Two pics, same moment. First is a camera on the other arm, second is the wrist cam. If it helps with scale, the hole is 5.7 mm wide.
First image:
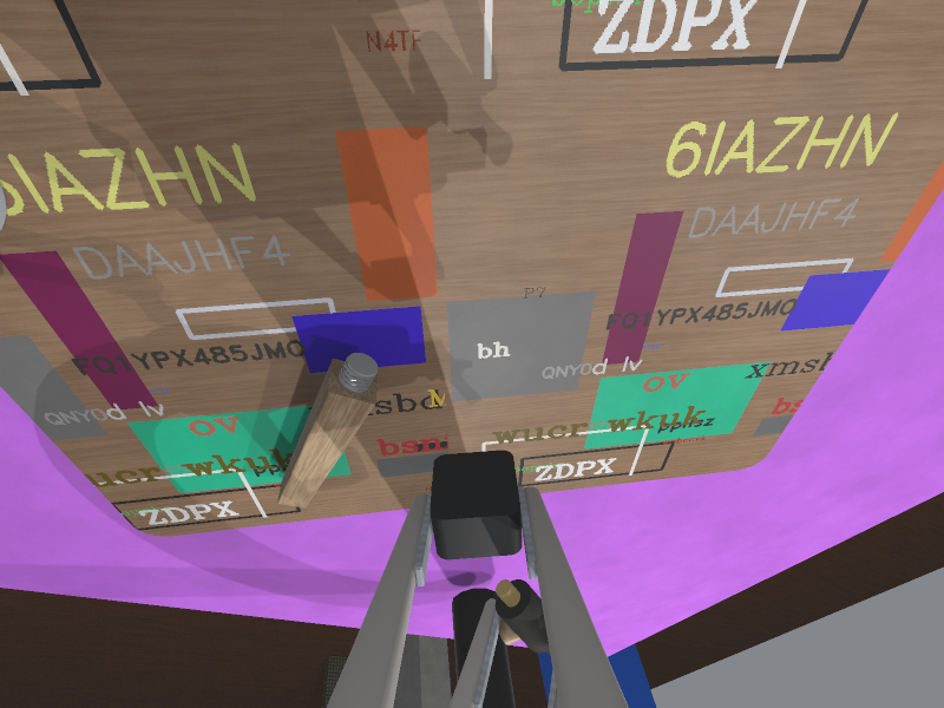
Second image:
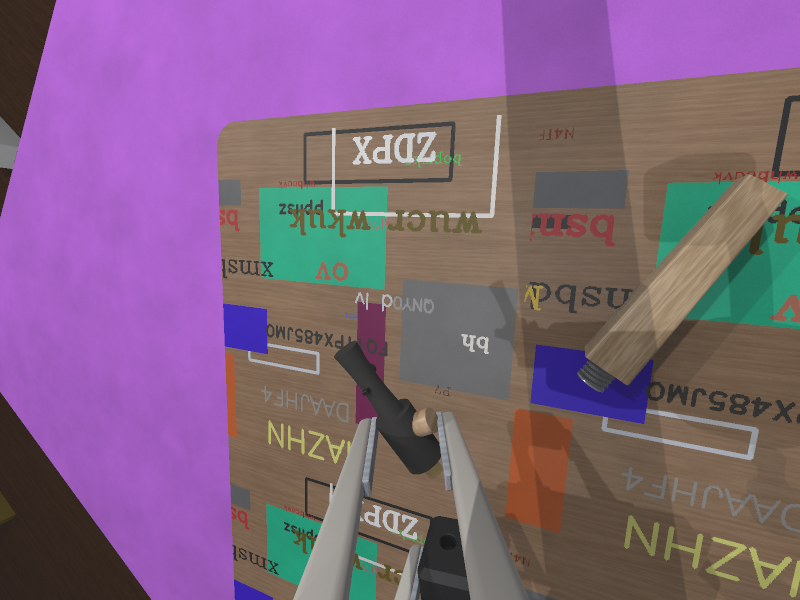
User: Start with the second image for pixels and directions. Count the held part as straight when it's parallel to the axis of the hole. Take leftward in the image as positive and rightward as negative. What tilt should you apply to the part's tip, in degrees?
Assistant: 27.4°
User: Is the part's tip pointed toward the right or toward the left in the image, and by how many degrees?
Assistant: Toward the right, 27.4°
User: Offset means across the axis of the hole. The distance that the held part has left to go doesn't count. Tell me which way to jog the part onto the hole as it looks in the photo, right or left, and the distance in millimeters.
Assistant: Right, 2.1 millimeters
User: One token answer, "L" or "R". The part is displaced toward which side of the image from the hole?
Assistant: L
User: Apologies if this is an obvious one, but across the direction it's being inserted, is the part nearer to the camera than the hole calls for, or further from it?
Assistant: further
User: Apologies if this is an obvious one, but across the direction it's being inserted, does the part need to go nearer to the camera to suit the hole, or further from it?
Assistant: nearer
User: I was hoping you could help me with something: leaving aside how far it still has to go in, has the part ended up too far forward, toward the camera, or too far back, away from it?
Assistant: back
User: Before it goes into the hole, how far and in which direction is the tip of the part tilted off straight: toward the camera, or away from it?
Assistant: 6.7° toward the camera
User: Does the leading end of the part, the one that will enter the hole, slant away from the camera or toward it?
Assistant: toward
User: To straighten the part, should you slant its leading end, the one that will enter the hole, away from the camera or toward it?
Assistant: away
